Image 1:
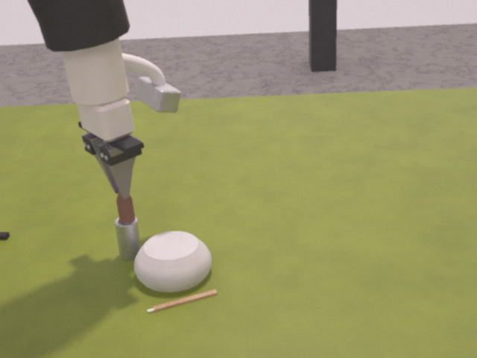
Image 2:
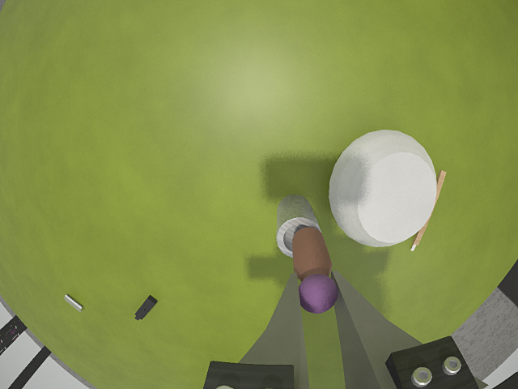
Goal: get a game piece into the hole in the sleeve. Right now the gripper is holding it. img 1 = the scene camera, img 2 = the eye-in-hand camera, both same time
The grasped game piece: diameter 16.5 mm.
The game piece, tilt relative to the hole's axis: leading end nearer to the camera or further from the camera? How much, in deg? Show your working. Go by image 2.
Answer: Leading end at (307, 241)
30 mm back along its center line: (314, 276)
If it were straight, that would be at (315, 275)
The difference has a component of 0.6 px further from the camera
At about 1.95 px/mm, that's 0.6 / 1.95 = 0.3 mm
Its back end leans asin(0.3 / 30) = 1° that way, so its leading end points nearer to the camera
So: 1° nearer
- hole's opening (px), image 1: (125, 220)
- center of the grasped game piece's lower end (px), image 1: (127, 219)
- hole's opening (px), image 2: (299, 239)
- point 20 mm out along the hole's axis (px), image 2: (302, 259)
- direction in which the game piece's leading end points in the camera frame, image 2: [0.10, -0.29, 0.95]
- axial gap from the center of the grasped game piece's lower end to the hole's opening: 2.8 mm
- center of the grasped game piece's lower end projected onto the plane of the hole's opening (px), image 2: (307, 238)
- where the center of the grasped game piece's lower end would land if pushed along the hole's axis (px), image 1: (127, 222)
